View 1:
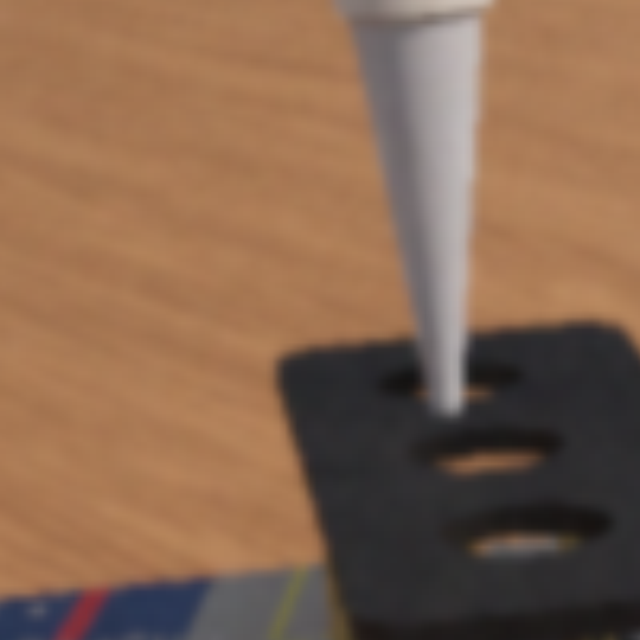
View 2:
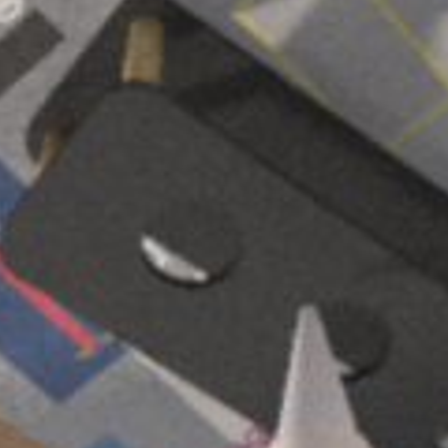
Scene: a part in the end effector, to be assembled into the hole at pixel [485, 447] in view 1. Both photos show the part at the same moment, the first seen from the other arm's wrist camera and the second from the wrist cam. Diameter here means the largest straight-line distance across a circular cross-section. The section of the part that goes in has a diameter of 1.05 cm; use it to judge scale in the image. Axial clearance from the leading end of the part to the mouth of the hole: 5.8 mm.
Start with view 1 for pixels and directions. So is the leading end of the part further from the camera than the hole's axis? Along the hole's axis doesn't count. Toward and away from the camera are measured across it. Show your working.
View 1: tip at (446, 410), hole at (485, 447)
View 2: tip at (308, 311), hole at (342, 343)
Let g be the gap along the axis, d the offset away from view 1's camera, and s the offset to the right in view 1
s ≈ -3.0 mm
In view 1 it looks 3.2 mm out along the axis: 0.97 g + 0.25 d = 3.2
In view 2 it looks -4.0 mm across the axis (right is positive): 0.65 d - 0.76 s = -4.0
Solving: g = 5.8 mm, d = -9.7 mm
Final answer: no
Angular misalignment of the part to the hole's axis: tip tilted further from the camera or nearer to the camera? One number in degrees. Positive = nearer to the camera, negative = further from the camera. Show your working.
If it were straight, the part would be seen about 76° from end-on
It's seen about 76° from end-on
Its tail end leans 76 - 76 = 0°
Final answer: 0
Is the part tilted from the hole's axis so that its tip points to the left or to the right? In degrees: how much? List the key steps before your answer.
Tip at (446, 410)
30 mm back along its center line: (417, 43)
If it were straight, that would be at (417, 43)
The difference has a component of 0.0 px to the right
At about 12.66 px/mm, that's 0.0 / 12.66 = 0.0 mm
Its tail end leans asin(0.0 / 30) = 0° that way
Final answer: 0°
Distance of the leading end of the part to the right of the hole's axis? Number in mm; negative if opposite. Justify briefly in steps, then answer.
Tip at (446, 410), hole at (485, 447)
Gap along the axis ≈ 5.8 mm
Pushed straight in, it lands at (451, 479)
Its miss has a component of 36.2 px to the left
Scale that way ≈ 12.06 px/mm
Offset = 36.2 / 12.06 = 3.0 mm
Final answer: -3.0
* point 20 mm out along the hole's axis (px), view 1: (467, 214)
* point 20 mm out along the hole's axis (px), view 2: (351, 429)
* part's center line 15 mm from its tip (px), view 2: (313, 376)
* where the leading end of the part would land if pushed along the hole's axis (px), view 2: (307, 289)
